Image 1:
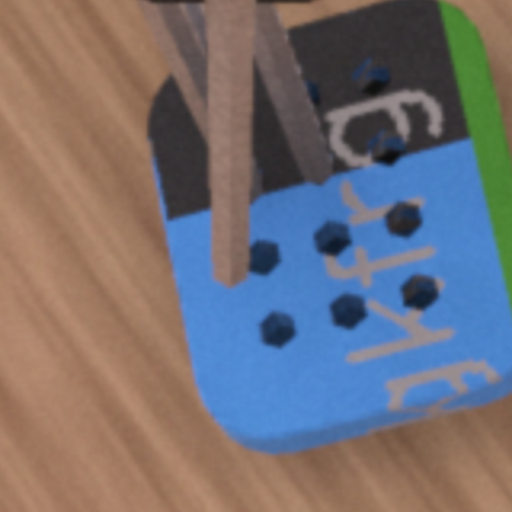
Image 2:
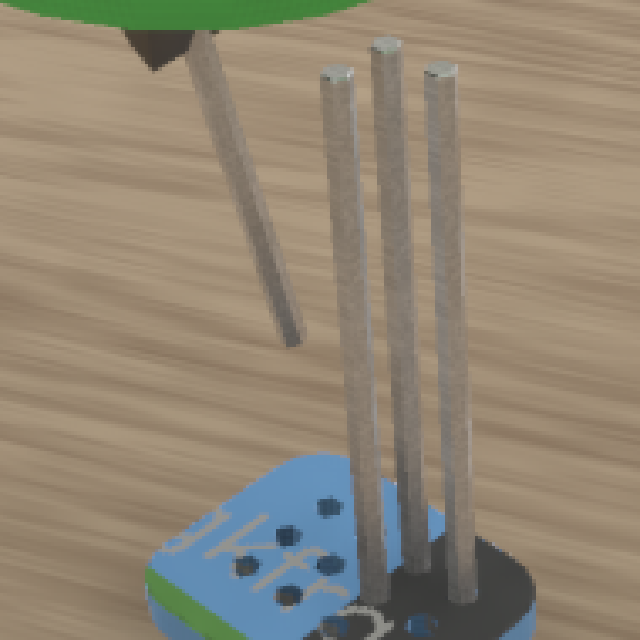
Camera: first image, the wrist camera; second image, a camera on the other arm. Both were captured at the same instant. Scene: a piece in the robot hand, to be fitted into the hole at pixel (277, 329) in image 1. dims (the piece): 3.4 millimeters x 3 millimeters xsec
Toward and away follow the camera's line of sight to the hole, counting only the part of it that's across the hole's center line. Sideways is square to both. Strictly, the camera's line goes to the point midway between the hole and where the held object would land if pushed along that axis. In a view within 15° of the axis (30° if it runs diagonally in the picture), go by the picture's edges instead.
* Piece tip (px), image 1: (230, 270)
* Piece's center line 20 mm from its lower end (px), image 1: (230, 154)
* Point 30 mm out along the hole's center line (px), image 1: (209, 201)
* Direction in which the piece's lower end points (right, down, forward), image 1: [0.00, 0.20, 0.98]
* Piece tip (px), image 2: (294, 338)
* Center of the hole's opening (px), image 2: (328, 507)
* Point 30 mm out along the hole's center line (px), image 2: (310, 311)
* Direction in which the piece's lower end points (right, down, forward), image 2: [0.24, 0.68, 0.70]
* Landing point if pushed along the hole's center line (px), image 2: (309, 493)
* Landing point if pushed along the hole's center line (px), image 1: (282, 365)
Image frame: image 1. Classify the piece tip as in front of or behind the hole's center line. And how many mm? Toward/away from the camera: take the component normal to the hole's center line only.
3.4 mm in front
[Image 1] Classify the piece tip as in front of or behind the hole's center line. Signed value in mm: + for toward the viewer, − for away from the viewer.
+3.4
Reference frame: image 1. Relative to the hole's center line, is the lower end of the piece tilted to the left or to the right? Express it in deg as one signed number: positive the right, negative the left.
-11
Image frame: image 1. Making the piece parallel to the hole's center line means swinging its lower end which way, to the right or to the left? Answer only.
Right
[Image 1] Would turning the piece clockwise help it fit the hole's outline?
No.
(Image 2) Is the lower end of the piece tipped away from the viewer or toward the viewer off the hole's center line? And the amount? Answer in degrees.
8° away
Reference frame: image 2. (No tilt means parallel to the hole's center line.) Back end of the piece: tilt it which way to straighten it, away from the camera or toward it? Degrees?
Away from the camera, 8°
